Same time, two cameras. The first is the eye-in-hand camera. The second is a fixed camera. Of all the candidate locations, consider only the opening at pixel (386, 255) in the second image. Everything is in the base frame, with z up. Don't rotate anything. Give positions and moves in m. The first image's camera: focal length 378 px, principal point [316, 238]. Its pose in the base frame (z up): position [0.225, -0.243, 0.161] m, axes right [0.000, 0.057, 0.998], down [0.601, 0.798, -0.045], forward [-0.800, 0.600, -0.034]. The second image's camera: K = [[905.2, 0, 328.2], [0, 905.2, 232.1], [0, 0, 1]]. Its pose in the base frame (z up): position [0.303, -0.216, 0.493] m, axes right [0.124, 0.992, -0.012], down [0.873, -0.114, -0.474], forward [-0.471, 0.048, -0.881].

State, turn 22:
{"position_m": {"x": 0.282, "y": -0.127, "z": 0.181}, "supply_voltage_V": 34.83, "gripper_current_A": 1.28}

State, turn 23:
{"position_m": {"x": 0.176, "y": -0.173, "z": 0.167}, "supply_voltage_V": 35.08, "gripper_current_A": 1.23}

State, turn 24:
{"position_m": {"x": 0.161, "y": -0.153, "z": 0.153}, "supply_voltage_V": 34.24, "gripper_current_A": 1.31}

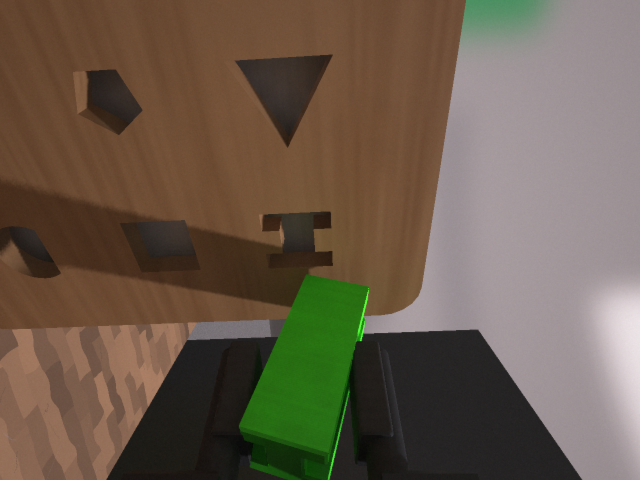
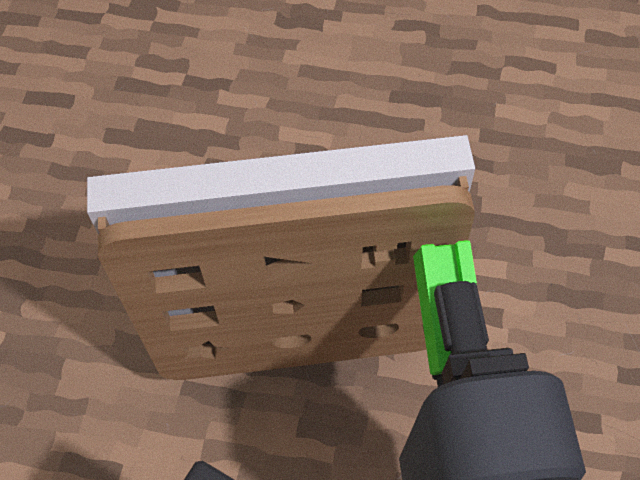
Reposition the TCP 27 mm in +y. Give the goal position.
{"x": 0.161, "y": -0.126, "z": 0.153}
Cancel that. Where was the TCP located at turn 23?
{"x": 0.176, "y": -0.173, "z": 0.167}
